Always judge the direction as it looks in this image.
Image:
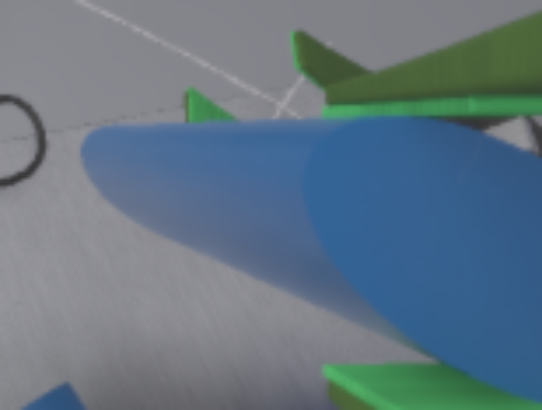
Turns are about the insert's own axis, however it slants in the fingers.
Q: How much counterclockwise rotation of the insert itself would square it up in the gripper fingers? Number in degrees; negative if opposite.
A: 31
